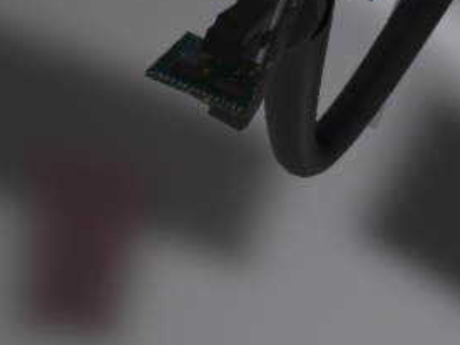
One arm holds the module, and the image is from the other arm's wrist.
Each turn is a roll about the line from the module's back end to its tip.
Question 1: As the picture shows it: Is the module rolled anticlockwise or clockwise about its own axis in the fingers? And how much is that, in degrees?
Anticlockwise, 7°
